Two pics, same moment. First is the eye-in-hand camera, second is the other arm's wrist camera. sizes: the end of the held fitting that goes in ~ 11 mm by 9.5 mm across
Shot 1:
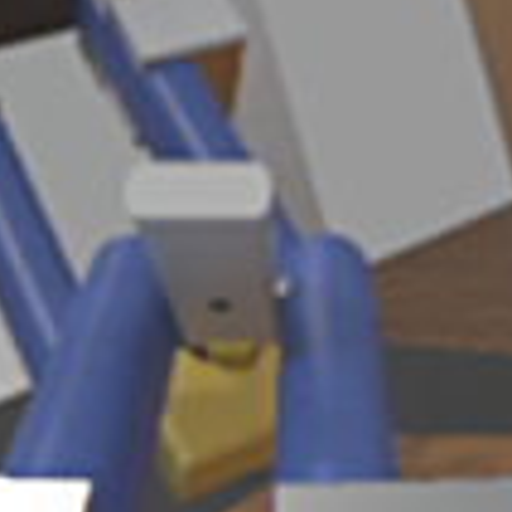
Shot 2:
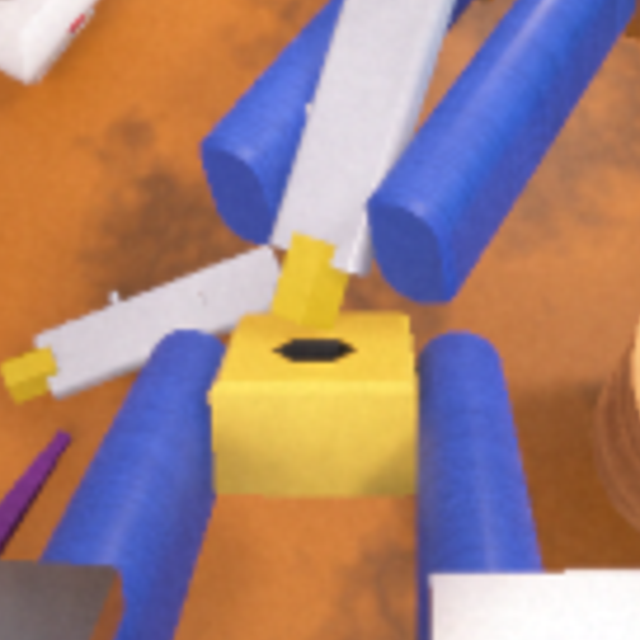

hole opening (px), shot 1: [207, 330]
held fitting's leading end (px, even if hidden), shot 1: [236, 341]
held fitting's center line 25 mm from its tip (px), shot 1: [225, 299]
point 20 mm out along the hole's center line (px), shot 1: [223, 265]
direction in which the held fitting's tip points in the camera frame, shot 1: [-0.01, 0.40, 0.92]
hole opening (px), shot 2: [314, 349]
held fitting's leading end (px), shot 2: [300, 319]
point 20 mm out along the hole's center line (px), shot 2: [312, 212]
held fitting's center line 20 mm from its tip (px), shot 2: [340, 189]
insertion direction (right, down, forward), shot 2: [-0.01, 0.98, 0.20]
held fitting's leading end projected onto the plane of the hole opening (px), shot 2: [300, 339]
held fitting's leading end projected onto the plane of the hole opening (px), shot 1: [233, 350]

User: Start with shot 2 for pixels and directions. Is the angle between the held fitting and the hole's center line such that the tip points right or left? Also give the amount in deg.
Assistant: left, 17.7°

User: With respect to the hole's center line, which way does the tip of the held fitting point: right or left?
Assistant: left

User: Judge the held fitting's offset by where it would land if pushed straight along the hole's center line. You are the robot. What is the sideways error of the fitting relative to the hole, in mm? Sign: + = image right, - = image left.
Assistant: -2.0 mm

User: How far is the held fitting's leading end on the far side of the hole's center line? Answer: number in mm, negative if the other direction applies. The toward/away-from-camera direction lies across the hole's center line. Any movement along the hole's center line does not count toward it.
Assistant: +5.2

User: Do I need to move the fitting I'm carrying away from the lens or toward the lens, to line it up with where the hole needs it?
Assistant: I need to move it toward the lens.

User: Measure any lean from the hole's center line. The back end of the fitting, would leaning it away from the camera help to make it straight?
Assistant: No

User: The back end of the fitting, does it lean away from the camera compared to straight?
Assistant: Yes

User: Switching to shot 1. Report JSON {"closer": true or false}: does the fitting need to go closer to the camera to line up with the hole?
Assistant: {"closer": false}

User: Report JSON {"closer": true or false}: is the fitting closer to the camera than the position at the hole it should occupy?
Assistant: {"closer": true}
